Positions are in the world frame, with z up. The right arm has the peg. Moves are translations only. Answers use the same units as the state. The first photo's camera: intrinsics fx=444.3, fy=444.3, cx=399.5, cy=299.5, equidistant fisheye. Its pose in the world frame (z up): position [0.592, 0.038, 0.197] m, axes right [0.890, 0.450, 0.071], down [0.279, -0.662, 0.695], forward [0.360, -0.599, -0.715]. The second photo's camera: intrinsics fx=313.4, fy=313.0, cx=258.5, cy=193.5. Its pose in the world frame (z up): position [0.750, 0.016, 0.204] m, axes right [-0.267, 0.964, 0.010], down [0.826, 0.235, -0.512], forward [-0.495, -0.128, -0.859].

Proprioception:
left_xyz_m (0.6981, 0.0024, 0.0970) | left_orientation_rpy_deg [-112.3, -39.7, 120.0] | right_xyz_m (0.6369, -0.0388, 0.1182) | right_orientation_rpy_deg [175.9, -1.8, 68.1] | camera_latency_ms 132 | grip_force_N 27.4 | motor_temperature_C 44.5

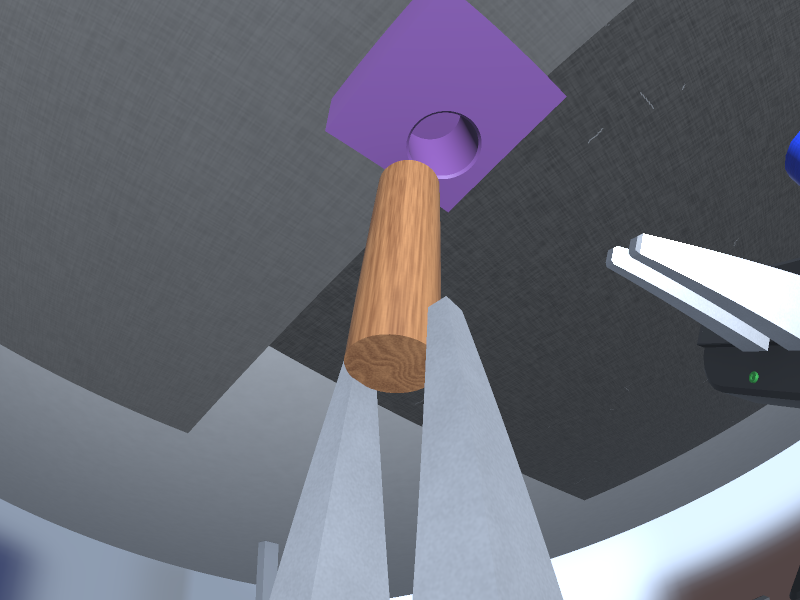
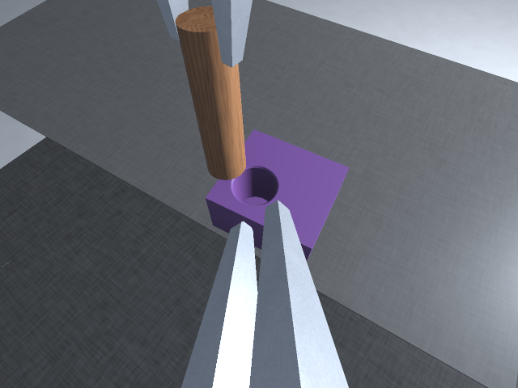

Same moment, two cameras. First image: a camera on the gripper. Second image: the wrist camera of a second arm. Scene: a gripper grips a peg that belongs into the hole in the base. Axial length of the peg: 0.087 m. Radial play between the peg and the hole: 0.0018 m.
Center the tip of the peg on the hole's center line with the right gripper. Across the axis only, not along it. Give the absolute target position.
(0.6427, -0.0191, 0.1182)
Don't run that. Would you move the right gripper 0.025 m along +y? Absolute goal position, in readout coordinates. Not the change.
(0.6369, -0.0138, 0.1182)
